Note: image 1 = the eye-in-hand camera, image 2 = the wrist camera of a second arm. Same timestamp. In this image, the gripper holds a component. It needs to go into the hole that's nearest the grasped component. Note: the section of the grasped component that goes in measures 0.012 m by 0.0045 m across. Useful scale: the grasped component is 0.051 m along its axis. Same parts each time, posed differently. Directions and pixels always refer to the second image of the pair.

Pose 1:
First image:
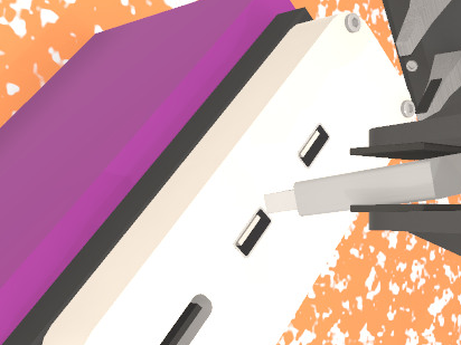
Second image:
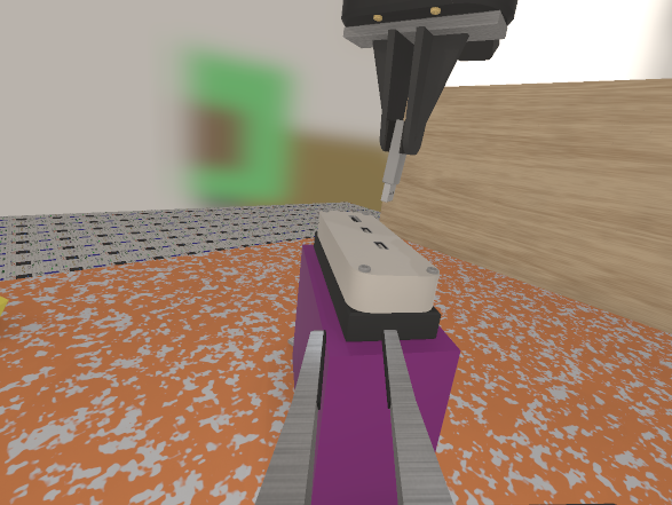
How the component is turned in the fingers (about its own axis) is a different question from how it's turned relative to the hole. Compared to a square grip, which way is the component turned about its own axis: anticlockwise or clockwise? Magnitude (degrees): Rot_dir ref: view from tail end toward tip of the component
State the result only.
anticlockwise, 9 deg

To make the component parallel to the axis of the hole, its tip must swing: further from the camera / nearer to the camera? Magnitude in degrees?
nearer, 1 deg

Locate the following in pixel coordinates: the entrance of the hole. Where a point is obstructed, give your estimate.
(366, 230)

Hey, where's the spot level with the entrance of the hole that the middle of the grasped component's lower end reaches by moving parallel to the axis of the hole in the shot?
(381, 231)

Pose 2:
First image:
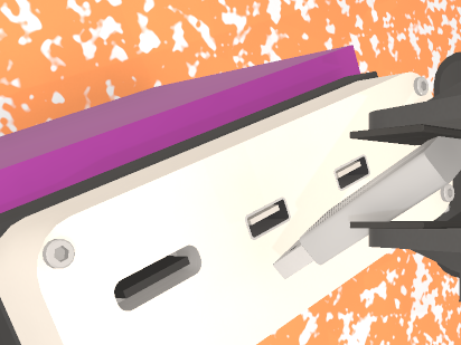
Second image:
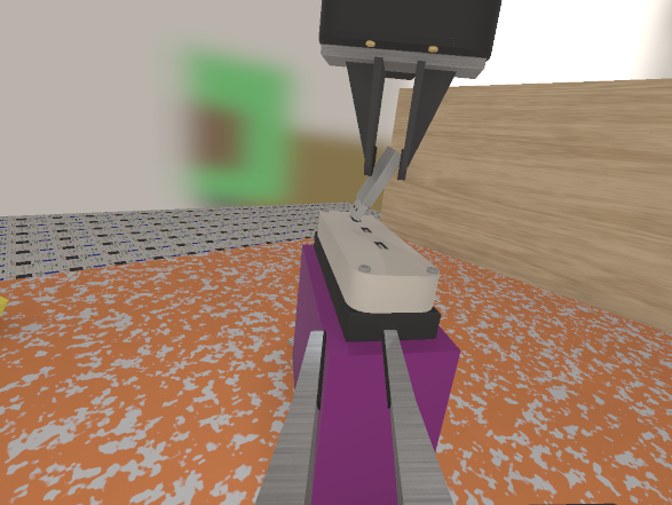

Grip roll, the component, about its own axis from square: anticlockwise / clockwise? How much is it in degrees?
anticlockwise, 30 deg

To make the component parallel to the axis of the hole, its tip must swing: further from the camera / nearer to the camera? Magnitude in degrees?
nearer, 1 deg

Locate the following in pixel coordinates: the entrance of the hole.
(366, 230)

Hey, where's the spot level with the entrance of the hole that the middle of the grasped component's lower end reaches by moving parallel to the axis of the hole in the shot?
(352, 227)

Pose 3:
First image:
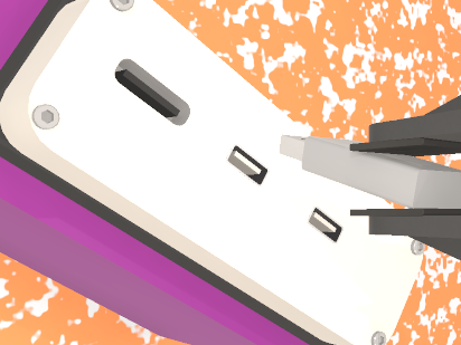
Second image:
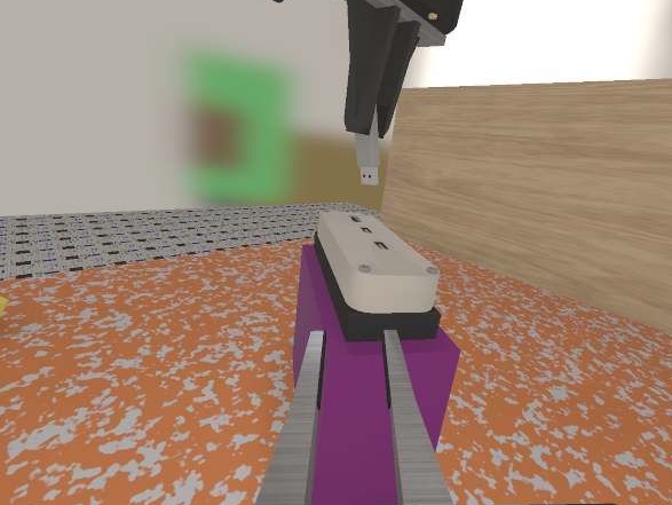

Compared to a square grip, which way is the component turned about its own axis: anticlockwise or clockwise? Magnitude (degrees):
clockwise, 1 deg

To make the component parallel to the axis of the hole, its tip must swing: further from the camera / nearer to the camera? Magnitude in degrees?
nearer, 6 deg

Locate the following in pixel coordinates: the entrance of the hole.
(366, 230)

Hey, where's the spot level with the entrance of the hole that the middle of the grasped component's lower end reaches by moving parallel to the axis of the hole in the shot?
(363, 227)
